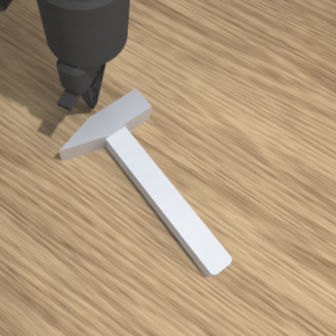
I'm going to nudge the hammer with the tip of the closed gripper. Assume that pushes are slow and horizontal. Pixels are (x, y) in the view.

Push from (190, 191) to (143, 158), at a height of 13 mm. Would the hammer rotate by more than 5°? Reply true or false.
true
